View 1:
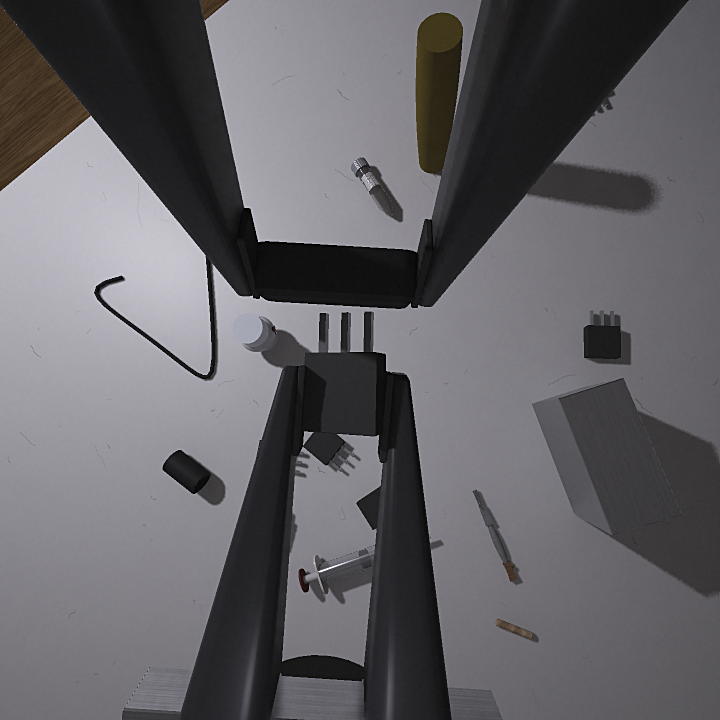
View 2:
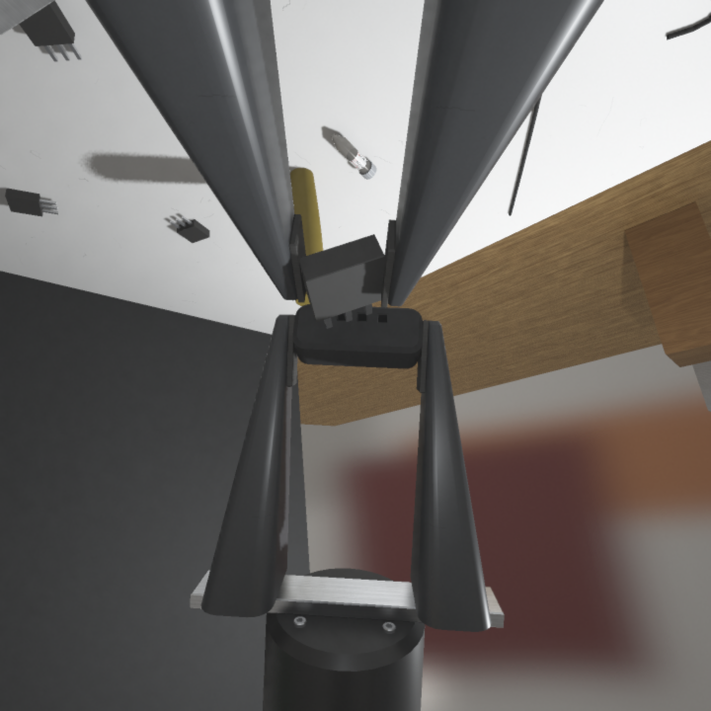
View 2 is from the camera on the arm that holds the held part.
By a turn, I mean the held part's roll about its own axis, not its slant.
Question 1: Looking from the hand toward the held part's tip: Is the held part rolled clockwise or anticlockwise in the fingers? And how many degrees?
23° anticlockwise
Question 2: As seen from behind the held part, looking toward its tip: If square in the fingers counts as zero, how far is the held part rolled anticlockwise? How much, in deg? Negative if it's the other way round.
23
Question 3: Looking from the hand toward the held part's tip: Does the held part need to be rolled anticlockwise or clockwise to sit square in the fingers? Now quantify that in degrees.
23° clockwise
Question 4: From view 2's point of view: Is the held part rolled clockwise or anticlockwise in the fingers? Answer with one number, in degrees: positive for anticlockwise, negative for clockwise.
23
